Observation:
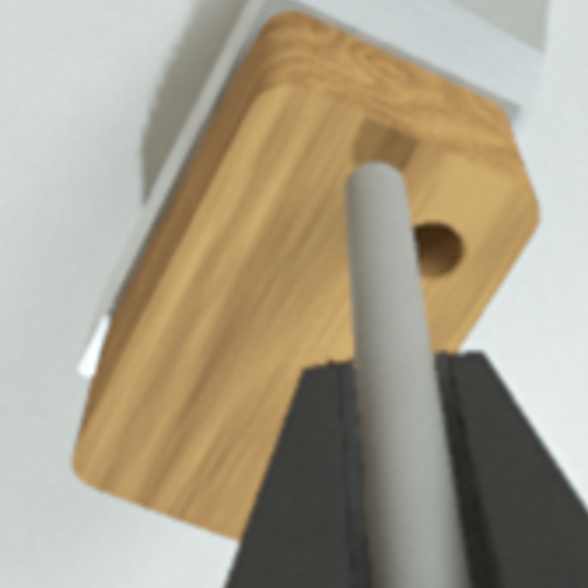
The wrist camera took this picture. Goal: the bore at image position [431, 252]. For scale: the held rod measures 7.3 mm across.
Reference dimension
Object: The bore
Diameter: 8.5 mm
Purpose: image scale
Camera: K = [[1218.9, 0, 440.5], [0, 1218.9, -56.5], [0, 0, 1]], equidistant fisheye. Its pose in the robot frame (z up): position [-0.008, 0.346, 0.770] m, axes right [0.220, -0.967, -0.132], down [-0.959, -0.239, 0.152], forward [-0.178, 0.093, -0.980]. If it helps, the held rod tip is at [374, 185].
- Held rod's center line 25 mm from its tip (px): [386, 297]
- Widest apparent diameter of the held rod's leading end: 43 px
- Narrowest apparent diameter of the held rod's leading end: 38 px
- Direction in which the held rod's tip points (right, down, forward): [-0.10, -0.28, 0.96]
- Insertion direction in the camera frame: [-0.10, -0.28, 0.96]
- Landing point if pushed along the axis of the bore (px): [372, 174]
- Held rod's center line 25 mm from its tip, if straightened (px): [386, 297]
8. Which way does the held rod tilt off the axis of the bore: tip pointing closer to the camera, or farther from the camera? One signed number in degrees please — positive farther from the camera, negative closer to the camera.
0
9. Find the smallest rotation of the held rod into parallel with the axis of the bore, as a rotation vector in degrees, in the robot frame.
[0, 0, 0]
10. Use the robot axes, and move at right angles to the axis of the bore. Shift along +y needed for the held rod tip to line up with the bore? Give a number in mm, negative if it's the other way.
-9.1
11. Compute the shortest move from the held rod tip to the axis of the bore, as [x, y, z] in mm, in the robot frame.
[-9.6, -9.1, -3.1]
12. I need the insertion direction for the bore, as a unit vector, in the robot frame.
[0.07, 0.25, -0.97]
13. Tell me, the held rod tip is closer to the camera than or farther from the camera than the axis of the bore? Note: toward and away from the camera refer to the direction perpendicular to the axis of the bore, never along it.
Closer
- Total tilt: 0°
